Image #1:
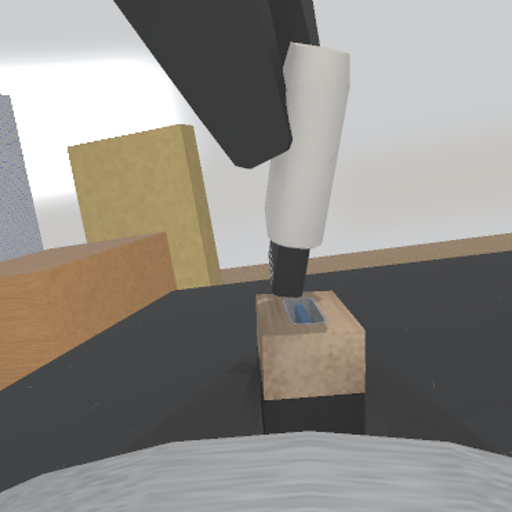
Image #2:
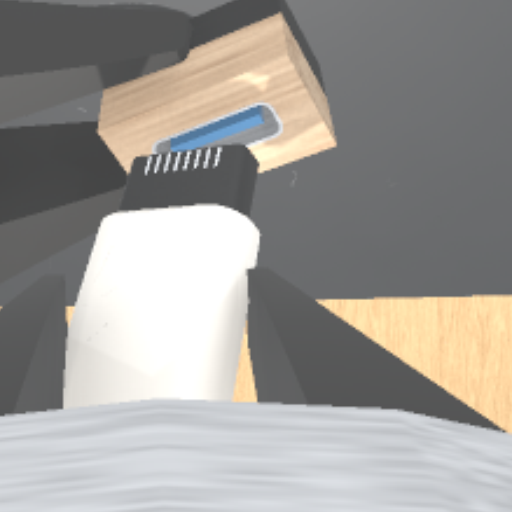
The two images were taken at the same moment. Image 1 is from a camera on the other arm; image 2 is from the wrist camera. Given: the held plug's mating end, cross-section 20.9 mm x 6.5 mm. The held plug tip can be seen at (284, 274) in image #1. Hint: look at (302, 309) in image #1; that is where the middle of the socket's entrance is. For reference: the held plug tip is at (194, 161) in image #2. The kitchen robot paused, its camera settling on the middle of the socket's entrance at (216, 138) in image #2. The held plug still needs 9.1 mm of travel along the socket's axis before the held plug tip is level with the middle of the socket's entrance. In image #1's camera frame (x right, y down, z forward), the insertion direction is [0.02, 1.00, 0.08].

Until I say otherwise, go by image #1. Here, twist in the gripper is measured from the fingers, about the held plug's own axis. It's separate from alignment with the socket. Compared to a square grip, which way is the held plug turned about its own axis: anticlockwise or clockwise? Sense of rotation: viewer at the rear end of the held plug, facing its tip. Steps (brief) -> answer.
Across its tip, its midline runs from (269, 272) to (298, 275)
Square in the fingers, that would run from (271, 269) to (297, 278)
So it's rolled about 29° anticlockwise
=> Anticlockwise
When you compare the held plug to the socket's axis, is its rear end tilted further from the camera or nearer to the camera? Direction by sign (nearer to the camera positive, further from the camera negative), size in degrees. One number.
+16
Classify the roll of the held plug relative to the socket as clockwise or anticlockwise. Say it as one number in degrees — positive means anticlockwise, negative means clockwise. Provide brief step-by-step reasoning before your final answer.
Across its tip, its midline runs from (269, 272) to (298, 275)
Matched to the socket, that would run from (269, 272) to (298, 275)
So it's rolled about 0°
=> 0
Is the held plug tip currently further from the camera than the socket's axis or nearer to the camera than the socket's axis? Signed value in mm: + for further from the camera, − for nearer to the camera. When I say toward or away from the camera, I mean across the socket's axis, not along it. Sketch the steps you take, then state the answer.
Image #1: tip at (284, 274), socket at (302, 309)
Image #2: tip at (194, 161), socket at (216, 138)
Let g be the gap along the axis, d the offset away from image #1's camera, and s the offset to the right in image #1
s ≈ -4.2 mm
In image #1 it looks 8.1 mm out along the axis: 0.96 g + 0.27 d = 8.1
In image #2 it looks -3.6 mm across the axis (right is positive): 0.95 d + 0.31 s = -3.6
Solving: g = 9.1 mm, d = -2.4 mm
=> -2.4
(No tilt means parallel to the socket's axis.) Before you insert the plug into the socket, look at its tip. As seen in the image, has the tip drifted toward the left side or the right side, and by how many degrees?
The left side, 9 degrees
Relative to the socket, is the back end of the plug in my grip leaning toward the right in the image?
Yes
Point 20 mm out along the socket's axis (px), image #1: (301, 224)
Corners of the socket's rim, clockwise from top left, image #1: (283, 299), (311, 298), (325, 322), (293, 324)
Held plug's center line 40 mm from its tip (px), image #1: (310, 96)
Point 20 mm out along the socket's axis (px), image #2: (219, 226)
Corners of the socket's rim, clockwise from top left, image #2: (151, 145), (266, 102), (283, 131), (170, 173)
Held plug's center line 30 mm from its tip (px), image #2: (150, 343)
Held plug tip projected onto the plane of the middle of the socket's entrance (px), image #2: (194, 124)
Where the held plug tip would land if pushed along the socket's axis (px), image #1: (284, 313)
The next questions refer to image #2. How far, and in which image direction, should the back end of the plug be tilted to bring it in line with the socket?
12° to the right
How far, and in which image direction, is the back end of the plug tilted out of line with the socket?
12° to the left
